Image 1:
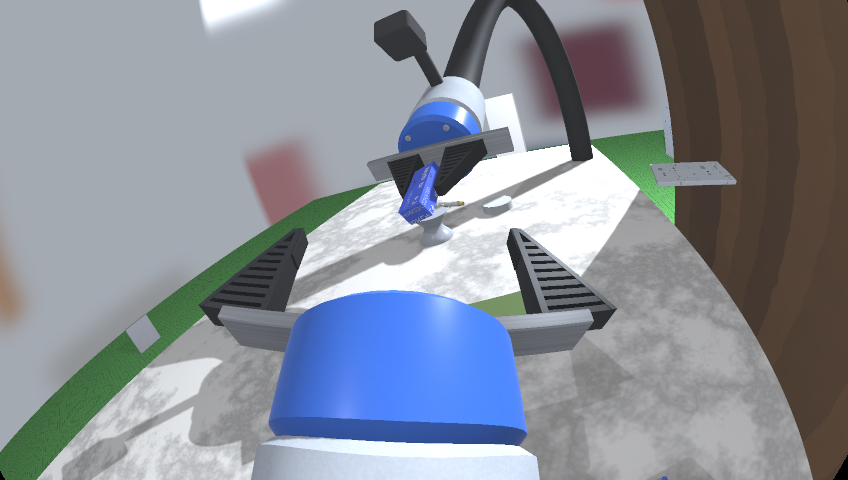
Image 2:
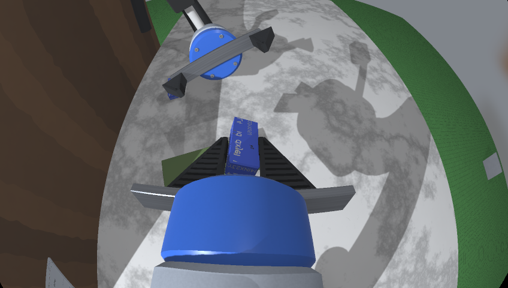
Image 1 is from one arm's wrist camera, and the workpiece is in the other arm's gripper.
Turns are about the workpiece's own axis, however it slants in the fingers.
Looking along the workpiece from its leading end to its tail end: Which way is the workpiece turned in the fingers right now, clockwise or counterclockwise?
Counterclockwise
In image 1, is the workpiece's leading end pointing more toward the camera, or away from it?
Toward
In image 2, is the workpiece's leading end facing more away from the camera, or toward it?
Away
